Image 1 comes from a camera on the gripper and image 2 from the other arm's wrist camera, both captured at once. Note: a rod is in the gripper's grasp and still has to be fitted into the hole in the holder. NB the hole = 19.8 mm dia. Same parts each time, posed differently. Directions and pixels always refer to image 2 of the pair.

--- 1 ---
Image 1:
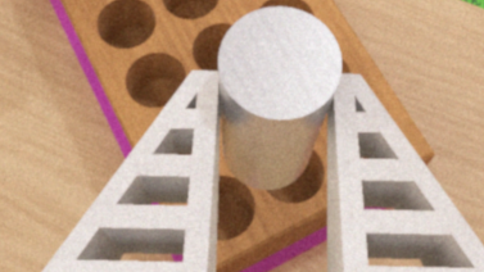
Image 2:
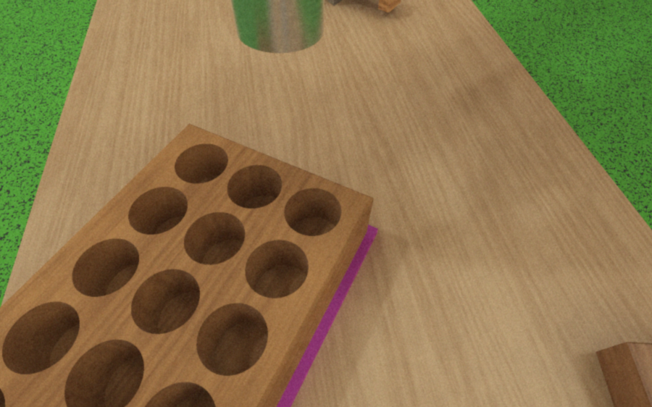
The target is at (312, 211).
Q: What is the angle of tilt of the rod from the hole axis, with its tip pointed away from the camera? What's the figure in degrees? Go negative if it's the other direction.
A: -3
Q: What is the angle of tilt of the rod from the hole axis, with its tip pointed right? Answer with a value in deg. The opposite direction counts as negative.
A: -2
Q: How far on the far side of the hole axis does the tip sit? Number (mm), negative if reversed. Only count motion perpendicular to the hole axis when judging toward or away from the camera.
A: 11.1
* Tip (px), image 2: (280, 29)
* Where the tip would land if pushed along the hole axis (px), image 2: (297, 186)

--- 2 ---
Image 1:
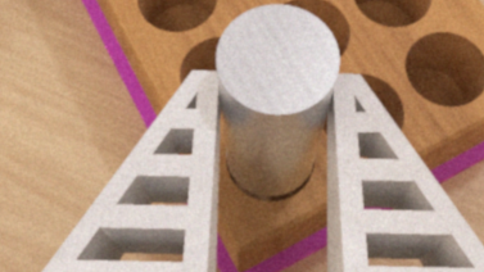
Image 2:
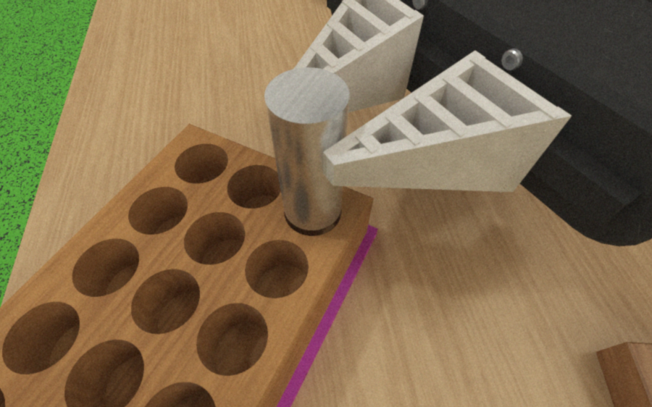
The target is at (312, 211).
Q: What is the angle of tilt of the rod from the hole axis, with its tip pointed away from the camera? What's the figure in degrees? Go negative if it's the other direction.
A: 0
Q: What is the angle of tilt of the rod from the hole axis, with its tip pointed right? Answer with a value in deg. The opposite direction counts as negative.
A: 0
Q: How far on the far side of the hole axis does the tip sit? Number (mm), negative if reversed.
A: -0.1
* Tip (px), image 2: (312, 205)
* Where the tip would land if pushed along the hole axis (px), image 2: (312, 211)

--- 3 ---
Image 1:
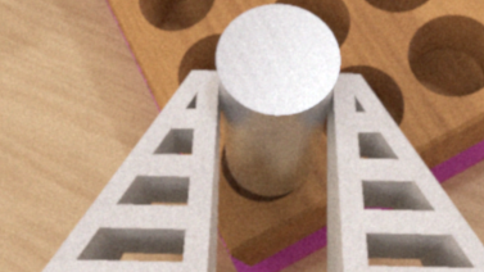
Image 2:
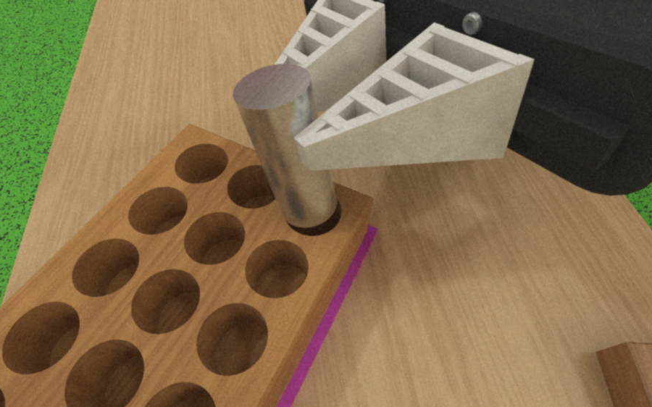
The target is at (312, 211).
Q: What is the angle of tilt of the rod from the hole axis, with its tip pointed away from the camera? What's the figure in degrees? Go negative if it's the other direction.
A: -6
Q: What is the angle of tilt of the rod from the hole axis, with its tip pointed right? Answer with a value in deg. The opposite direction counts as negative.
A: 9
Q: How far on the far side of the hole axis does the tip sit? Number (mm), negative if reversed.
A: 1.2
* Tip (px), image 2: (308, 204)
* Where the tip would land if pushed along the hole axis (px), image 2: (309, 208)

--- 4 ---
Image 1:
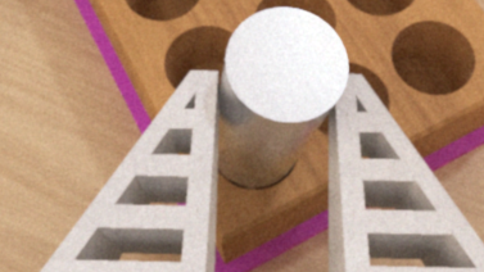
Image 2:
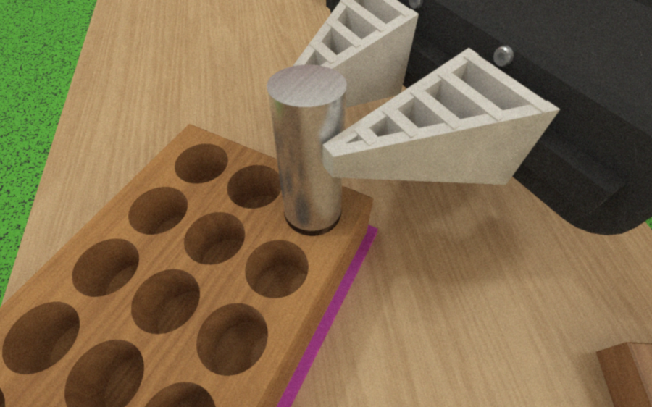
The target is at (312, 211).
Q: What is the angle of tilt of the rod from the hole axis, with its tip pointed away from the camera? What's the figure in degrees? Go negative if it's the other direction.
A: -7
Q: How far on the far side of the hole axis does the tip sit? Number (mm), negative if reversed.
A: -0.1
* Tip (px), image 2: (312, 208)
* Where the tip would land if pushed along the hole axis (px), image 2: (312, 211)
